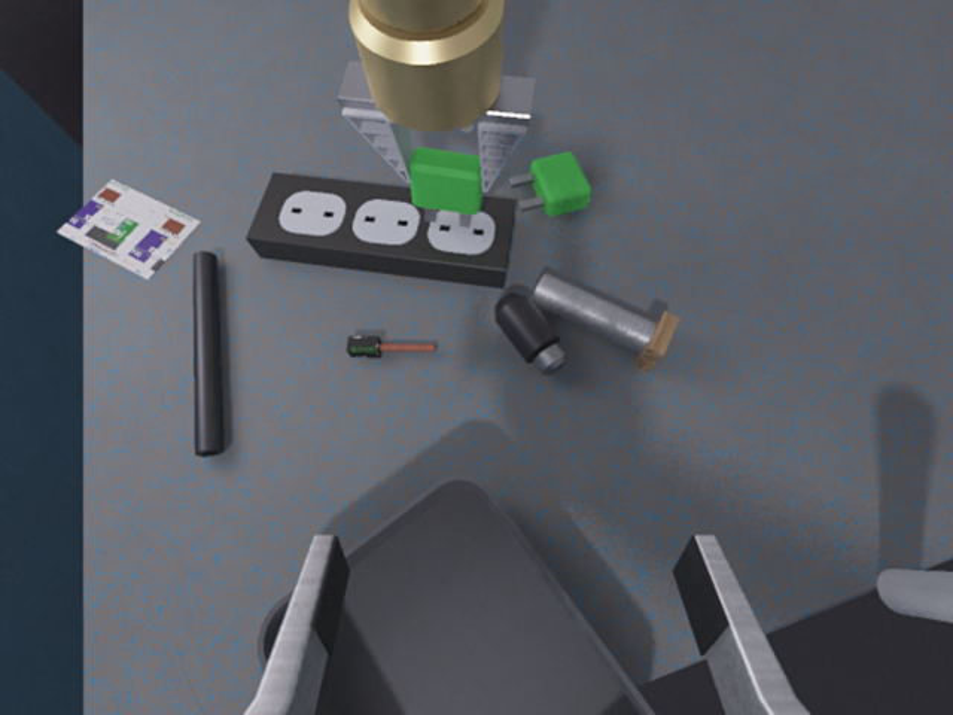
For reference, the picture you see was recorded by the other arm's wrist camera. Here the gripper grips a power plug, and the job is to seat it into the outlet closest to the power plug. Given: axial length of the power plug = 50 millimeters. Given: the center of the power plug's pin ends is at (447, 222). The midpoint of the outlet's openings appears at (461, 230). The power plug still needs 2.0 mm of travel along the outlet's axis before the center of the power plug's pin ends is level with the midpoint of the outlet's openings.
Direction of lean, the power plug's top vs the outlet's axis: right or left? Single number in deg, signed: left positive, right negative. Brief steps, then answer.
Leading end at (447, 222)
30 mm back along its center line: (447, 186)
If it were straight, that would be at (444, 189)
The difference has a component of 3.7 px right
At about 1.7 px/mm, that's 3.7 / 1.7 = 2.2 mm
Its top leans asin(2.2 / 30) = 4° that way, so its leading end points left
Answer: -4
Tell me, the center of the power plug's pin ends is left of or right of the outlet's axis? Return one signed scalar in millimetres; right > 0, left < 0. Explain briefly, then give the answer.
Leading end at (447, 222), outlet at (461, 230)
Gap along the axis ≈ 2.0 mm
Pushed straight in, it lands at (447, 224)
Its miss has a component of 13.2 px left
Scale that way ≈ 1.54 px/mm
Offset = 13.2 / 1.54 = 8.6 mm
Answer: -8.6
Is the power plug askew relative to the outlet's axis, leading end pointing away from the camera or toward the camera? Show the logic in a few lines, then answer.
Leading end at (447, 222)
30 mm back along its center line: (447, 186)
If it were straight, that would be at (444, 189)
The difference has a component of 2.2 px away from the camera
At about 1.34 px/mm, that's 2.2 / 1.34 = 1.6 mm
Its top leans asin(1.6 / 30) = 3° that way, so its leading end points toward the camera
Answer: toward
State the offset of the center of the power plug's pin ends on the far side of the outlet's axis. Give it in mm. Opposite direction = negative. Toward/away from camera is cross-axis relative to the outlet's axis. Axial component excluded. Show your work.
Leading end at (447, 222), outlet at (461, 230)
Gap along the axis ≈ 2.0 mm
Pushed straight in, it lands at (447, 224)
Its miss has a component of 6.8 px away from the camera
Scale that way ≈ 1.26 px/mm
Offset = 6.8 / 1.26 = 5.4 mm
Answer: 5.4
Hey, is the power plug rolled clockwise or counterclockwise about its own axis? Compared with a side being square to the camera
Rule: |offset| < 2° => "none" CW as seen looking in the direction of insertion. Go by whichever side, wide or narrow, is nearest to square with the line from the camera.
clockwise
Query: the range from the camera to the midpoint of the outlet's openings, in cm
30.8 cm
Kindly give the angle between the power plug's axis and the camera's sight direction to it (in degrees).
42
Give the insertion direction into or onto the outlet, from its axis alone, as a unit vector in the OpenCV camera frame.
[0.01, 0.38, 0.93]
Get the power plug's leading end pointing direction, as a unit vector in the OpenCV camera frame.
[-0.05, 0.43, 0.90]
